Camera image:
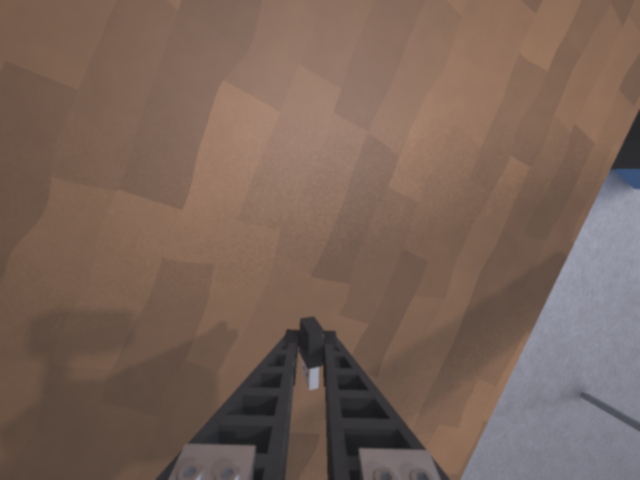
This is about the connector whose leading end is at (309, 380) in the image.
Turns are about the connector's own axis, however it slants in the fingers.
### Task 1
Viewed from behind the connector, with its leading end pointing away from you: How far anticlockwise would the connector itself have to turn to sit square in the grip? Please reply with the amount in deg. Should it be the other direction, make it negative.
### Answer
-20
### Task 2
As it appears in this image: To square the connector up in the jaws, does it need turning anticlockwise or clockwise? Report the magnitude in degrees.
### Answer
Clockwise, 20°
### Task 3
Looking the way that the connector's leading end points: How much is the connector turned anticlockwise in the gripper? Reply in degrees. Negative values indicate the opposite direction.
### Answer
20
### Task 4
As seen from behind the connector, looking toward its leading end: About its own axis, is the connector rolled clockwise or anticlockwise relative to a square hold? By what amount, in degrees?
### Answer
Anticlockwise, 20°
